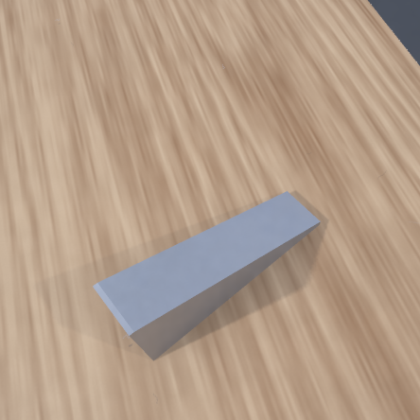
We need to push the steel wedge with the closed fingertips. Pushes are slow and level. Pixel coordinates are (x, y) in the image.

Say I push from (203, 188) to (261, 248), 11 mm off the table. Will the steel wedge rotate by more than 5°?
Yes.
